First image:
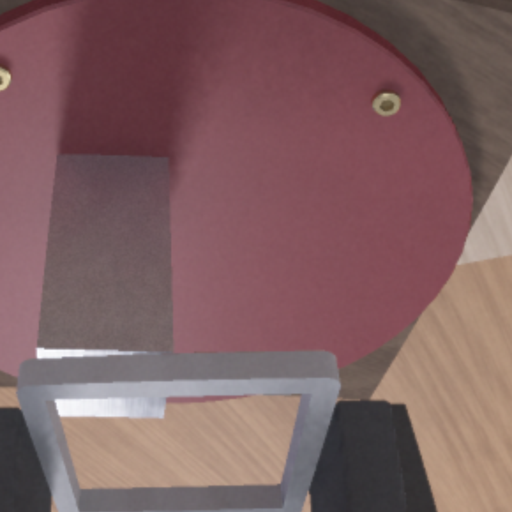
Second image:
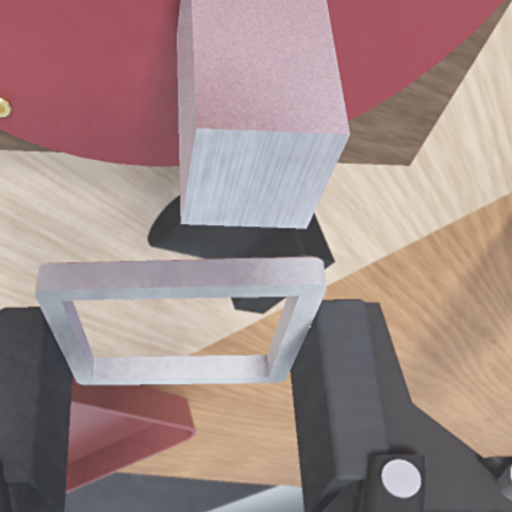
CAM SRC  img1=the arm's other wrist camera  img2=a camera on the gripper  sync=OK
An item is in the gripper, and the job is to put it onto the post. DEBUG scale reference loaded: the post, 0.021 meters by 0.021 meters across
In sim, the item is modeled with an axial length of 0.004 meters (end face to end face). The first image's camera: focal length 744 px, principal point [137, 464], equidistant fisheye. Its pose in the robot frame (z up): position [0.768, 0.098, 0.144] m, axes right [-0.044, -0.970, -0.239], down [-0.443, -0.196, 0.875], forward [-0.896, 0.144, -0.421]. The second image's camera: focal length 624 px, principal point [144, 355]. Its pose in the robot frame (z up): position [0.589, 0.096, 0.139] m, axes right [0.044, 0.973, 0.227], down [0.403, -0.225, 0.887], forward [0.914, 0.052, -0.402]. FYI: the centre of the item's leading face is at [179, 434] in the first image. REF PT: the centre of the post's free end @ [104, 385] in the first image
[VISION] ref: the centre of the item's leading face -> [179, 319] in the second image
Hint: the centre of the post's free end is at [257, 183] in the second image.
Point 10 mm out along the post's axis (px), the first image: [102, 439]
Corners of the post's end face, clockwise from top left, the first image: [36, 348], [173, 352], [163, 418], [45, 414]
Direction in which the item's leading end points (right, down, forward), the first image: [0.00, -0.88, 0.48]
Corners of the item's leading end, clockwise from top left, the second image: [34, 262], [325, 255], [282, 361], [79, 364]
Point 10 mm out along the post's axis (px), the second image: [262, 238]
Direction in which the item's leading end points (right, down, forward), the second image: [0.01, -0.93, 0.37]
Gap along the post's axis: 16.0 mm
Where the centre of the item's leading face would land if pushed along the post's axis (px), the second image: [177, 236]
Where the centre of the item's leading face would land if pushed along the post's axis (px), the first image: [177, 339]

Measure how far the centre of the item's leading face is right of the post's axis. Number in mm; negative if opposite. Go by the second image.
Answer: -13.1

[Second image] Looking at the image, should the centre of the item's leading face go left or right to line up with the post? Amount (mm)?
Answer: Right, 13.1 mm

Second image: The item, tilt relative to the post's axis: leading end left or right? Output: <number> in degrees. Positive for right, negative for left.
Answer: 1

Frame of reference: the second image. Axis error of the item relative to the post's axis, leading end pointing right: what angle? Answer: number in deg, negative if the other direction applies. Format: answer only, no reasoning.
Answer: 1

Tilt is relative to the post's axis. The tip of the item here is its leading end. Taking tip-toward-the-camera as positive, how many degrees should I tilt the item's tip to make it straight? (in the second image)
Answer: -3 degrees

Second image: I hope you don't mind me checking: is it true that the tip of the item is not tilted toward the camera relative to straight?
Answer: No

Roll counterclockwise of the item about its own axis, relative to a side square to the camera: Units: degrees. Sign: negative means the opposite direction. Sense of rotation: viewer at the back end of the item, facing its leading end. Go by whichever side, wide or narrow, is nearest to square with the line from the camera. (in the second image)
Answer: 0

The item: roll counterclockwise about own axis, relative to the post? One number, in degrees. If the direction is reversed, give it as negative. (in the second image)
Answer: 6

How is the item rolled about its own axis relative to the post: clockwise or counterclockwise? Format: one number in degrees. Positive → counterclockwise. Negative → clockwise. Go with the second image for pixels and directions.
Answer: 6

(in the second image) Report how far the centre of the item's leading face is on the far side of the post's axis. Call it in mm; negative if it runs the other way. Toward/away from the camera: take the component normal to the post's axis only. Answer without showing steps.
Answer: 11.9

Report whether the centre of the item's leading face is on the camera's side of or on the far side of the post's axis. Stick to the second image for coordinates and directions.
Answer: Far side
